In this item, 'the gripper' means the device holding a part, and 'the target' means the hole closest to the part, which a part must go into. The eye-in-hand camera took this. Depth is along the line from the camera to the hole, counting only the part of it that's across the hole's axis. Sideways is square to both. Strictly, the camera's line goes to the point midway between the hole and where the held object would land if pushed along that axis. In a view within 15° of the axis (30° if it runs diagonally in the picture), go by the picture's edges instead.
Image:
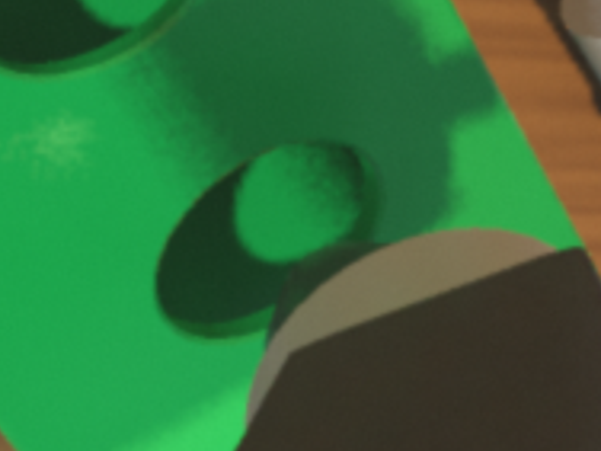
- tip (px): [334, 275]
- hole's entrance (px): [272, 242]
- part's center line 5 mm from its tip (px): [363, 307]
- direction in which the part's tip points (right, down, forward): [-0.43, -0.27, 0.86]
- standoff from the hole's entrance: 3 mm

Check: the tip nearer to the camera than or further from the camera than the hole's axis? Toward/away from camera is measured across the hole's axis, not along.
further

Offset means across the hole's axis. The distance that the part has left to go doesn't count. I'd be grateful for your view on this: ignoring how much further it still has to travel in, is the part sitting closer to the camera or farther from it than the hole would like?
farther

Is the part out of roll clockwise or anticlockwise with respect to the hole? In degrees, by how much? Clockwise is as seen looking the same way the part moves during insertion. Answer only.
clockwise, 21°

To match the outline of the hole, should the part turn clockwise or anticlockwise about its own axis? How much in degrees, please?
anticlockwise, 21°
